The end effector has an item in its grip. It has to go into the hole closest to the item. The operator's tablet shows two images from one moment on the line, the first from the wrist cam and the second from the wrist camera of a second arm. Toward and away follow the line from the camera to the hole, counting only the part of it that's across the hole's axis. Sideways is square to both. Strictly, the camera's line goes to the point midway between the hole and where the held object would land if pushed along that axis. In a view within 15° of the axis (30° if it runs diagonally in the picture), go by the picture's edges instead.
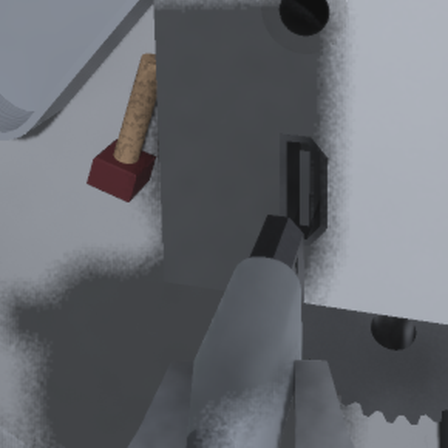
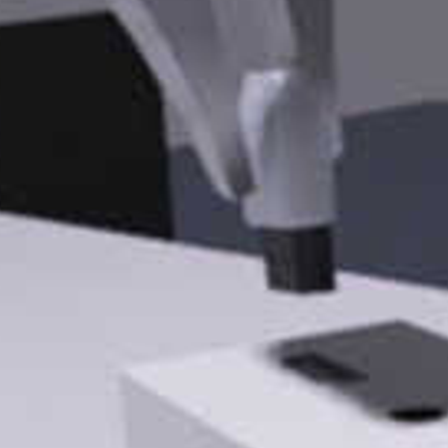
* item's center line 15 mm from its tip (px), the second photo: (285, 176)
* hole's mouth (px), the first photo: (303, 191)
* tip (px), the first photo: (287, 263)
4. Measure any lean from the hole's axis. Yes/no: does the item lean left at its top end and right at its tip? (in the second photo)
yes
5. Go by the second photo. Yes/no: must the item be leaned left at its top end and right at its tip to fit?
no
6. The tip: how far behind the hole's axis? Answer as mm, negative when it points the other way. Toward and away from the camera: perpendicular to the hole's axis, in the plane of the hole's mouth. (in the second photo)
+4.6
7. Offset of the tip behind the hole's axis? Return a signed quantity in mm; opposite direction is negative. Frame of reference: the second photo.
+4.6
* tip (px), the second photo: (298, 290)
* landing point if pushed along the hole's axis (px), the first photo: (302, 224)
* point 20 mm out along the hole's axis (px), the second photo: (310, 216)
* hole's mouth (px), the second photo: (319, 369)
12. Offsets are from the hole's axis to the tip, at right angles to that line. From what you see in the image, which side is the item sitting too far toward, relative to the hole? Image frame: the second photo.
The left
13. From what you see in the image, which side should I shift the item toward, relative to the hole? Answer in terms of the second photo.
The right
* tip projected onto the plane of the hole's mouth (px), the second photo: (302, 361)
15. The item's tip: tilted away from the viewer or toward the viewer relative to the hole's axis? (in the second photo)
toward
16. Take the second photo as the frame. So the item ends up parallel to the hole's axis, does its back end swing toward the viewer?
yes
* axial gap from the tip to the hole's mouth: 9.5 mm
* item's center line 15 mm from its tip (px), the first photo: (255, 355)
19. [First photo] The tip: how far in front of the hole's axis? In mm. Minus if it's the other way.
-4.7
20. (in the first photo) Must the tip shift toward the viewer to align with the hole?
yes
